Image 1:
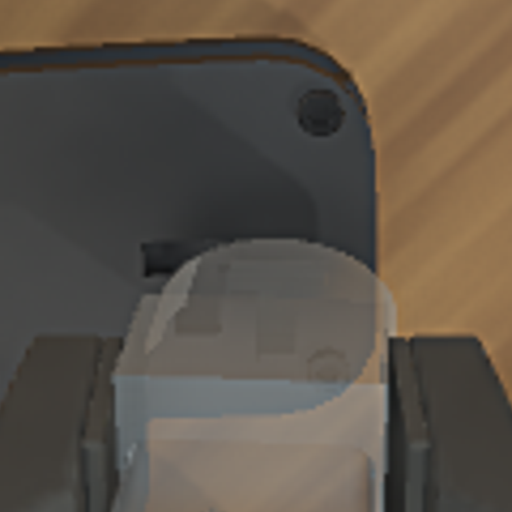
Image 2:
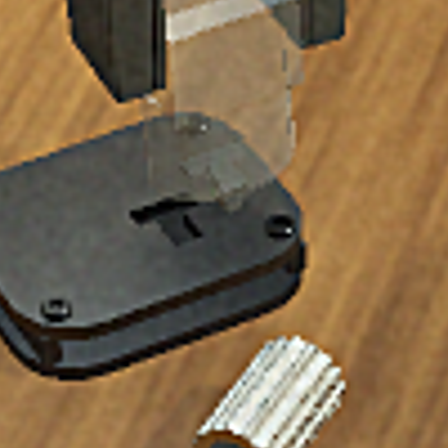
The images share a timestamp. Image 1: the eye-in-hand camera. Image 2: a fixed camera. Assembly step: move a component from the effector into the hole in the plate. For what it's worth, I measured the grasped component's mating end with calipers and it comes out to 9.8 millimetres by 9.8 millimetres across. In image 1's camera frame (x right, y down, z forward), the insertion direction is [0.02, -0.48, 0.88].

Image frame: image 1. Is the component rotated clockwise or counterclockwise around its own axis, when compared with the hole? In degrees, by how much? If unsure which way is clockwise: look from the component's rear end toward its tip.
Clockwise, 3°
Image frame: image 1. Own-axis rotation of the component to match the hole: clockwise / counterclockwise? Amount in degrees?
Counterclockwise, 3°
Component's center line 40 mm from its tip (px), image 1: (254, 465)
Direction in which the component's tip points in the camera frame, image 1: [0.07, -0.48, 0.88]
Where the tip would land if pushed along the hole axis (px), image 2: (225, 202)
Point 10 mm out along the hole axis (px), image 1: (189, 325)
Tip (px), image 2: (225, 201)
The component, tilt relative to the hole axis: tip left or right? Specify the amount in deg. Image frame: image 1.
Right, 3°
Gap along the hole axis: 0.3 mm
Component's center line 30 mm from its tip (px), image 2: (211, 56)
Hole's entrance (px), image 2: (173, 221)
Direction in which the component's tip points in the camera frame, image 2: [0.02, 0.68, 0.74]
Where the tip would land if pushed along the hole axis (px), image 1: (282, 284)
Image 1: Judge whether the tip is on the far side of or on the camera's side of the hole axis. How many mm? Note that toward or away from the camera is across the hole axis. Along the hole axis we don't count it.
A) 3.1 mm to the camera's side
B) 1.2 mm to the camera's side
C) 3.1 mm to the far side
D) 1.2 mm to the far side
B
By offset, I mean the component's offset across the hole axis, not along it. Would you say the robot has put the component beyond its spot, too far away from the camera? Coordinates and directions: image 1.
No
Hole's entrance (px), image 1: (195, 288)
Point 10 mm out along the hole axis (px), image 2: (172, 173)
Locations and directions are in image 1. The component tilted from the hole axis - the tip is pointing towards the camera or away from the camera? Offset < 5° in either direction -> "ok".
ok
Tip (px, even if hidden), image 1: (282, 285)
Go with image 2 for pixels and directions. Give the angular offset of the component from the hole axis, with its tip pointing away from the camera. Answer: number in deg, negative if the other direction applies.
+1
